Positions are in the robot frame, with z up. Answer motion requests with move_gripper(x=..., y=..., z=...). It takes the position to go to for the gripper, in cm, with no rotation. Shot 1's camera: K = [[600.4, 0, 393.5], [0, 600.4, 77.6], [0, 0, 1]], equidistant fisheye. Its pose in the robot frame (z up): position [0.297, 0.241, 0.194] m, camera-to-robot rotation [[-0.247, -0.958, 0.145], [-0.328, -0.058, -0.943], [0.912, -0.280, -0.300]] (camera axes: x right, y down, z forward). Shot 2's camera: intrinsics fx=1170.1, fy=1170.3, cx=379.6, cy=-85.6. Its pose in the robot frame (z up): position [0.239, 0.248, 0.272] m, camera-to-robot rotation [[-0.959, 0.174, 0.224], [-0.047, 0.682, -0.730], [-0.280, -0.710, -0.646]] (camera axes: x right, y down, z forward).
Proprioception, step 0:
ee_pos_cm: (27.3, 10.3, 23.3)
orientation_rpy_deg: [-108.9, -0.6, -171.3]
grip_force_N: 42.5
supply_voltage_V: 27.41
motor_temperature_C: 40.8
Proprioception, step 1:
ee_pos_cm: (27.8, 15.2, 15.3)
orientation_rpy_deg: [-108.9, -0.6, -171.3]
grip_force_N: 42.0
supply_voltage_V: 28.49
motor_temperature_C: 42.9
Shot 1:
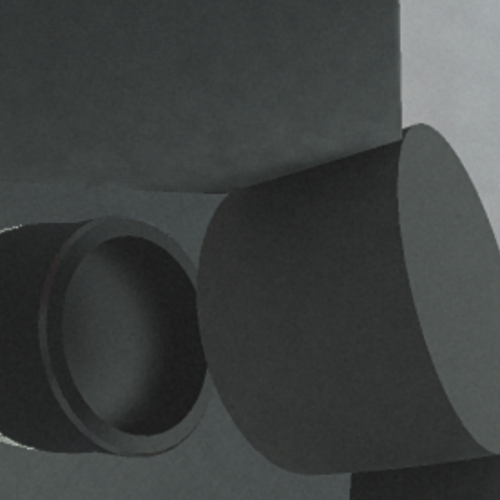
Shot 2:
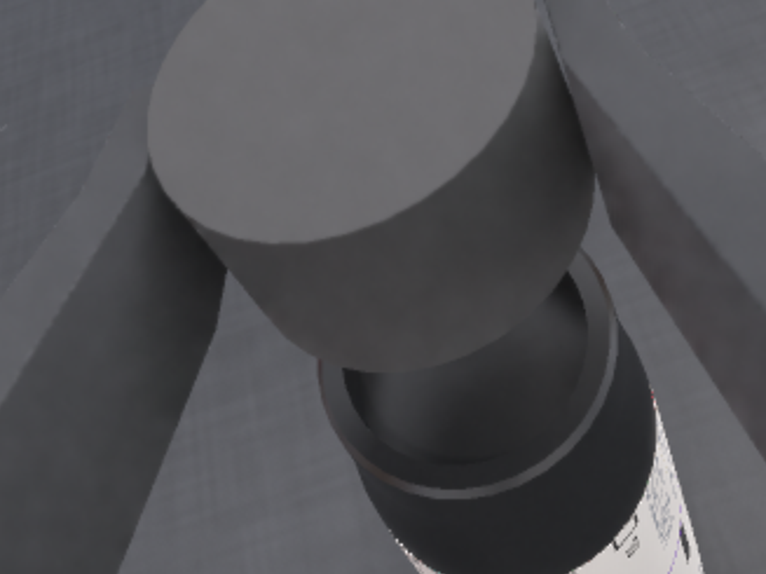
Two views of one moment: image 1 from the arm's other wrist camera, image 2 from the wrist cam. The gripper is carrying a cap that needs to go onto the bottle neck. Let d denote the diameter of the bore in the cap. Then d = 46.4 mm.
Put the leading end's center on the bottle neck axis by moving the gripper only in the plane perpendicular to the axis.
move_gripper(x=27.9, y=15.5, z=15.3)
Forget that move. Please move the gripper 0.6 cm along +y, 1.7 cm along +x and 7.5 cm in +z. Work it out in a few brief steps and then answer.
Now at (27.8, 15.2, 15.3)
Move by (1.7, 0.6, 7.5)
x: 27.8 + 1.7 = 29.5
y: 15.2 + 0.6 = 15.8
z: 15.3 + 7.5 = 22.8
Answer: move_gripper(x=29.5, y=15.8, z=22.8)
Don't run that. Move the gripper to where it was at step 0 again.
move_gripper(x=27.3, y=10.3, z=23.3)
